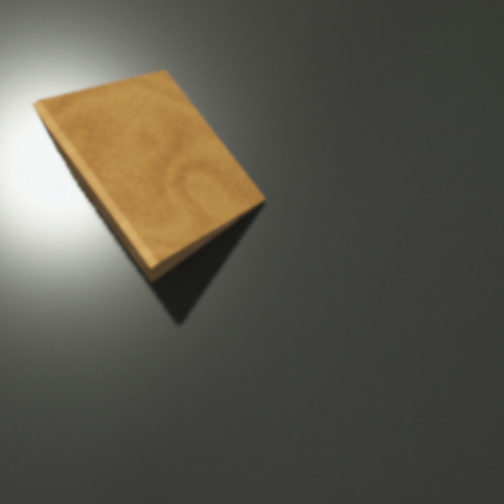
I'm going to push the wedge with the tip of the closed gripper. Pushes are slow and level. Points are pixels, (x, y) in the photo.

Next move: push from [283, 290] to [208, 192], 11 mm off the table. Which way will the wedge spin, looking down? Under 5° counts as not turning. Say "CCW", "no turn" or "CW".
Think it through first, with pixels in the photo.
In the photo, it goes mostly up.
The center of mass is at [141, 175].
The push's line passes right of the center of mass.
Pushing up, right of the center of mass, turns it counterclockwise.
Answer: CCW
